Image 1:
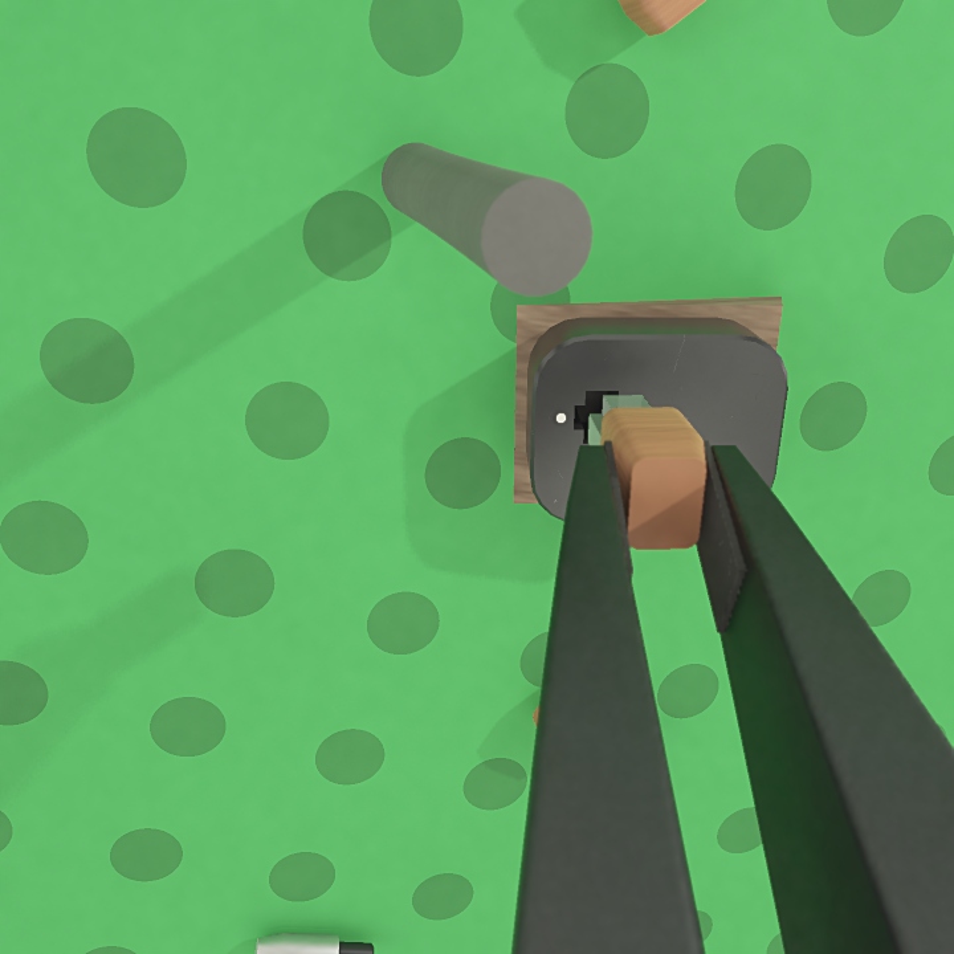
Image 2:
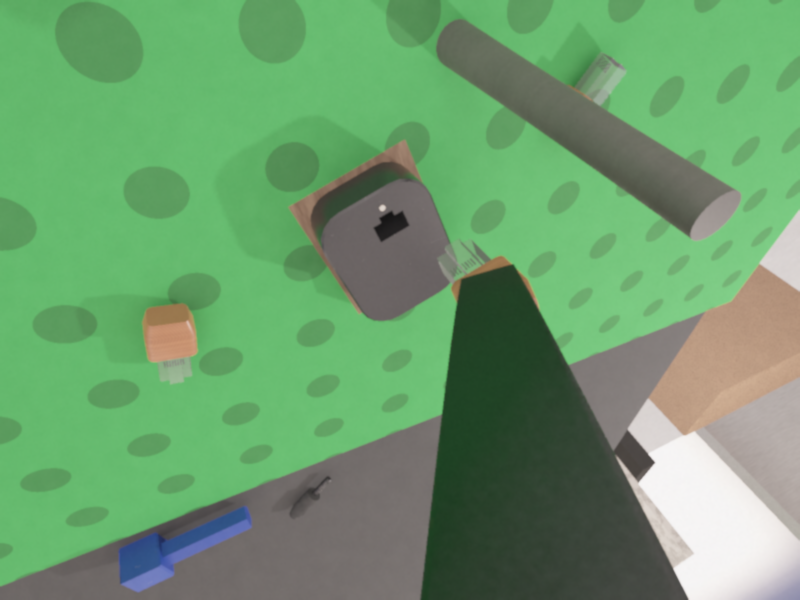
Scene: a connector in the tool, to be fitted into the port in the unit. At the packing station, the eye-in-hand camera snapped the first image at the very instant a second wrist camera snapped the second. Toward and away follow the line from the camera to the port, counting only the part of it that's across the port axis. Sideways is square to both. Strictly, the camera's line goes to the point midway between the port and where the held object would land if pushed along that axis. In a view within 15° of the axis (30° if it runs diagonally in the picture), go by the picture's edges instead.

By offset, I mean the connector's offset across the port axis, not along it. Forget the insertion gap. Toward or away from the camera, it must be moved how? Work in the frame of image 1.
Away from the camera
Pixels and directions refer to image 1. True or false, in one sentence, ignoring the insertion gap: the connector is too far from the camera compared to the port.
False, it is not too far from the camera.
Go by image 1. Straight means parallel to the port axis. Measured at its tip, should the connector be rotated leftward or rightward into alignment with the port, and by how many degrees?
Rightward, 1.9°
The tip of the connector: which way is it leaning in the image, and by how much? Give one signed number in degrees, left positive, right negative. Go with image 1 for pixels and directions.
1.9°
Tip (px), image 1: (620, 427)
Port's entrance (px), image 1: (600, 417)
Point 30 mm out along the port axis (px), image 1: (622, 469)
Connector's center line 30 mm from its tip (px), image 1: (661, 497)
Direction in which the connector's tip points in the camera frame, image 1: [-0.04, -0.38, 0.92]
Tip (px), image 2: (456, 255)
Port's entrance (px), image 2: (391, 226)
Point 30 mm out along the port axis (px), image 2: (424, 268)
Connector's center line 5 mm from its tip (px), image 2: (464, 264)
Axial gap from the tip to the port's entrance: 35 mm
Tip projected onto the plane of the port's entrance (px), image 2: (413, 208)
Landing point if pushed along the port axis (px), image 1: (594, 373)
